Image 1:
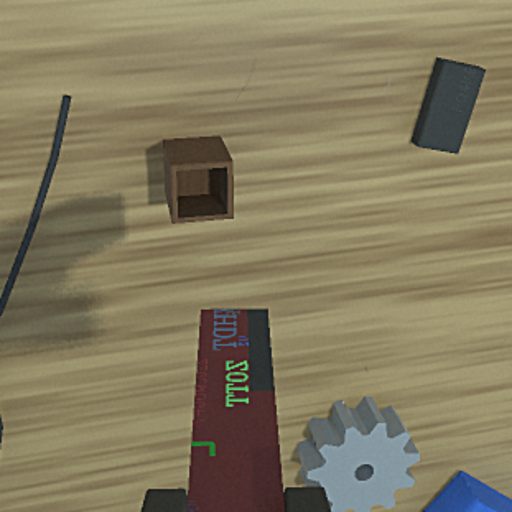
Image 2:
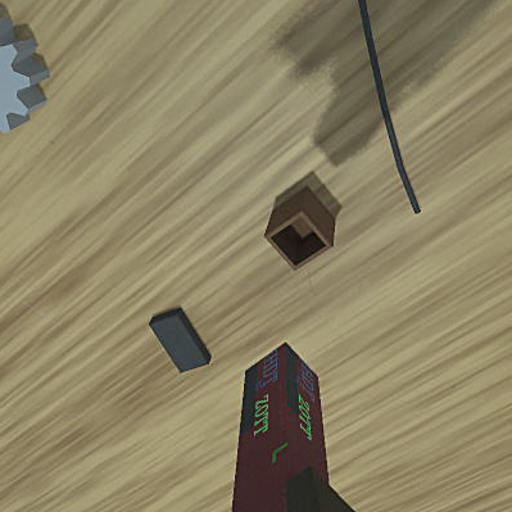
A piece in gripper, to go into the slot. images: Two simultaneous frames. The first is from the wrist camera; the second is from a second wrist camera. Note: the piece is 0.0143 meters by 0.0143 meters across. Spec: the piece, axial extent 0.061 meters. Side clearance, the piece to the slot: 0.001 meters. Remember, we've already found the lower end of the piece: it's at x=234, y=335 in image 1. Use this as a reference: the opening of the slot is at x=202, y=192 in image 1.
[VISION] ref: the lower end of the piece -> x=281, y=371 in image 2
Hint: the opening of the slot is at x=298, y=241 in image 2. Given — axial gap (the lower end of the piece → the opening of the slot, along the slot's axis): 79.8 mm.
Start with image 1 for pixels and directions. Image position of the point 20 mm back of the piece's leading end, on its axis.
x=235, y=397
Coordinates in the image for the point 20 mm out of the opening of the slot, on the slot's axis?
x=211, y=219
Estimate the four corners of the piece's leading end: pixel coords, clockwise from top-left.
x=204, y=310, x=263, y=309, x=263, y=360, x=205, y=360
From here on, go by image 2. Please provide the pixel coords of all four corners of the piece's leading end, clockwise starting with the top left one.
x=249, y=369, x=285, y=343, x=313, y=374, x=278, y=399
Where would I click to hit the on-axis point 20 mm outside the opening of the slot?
x=292, y=267
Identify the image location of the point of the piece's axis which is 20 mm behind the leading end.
x=282, y=419
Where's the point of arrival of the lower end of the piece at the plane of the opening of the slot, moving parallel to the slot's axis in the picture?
x=306, y=237
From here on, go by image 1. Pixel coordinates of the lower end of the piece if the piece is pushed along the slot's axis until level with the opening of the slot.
x=190, y=192
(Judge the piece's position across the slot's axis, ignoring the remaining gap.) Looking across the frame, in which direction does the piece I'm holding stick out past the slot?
To the left.
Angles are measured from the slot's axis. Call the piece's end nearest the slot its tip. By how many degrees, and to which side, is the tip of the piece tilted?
10° to the right
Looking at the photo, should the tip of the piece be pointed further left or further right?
It should be pointed further left.
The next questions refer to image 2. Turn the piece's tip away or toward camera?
toward
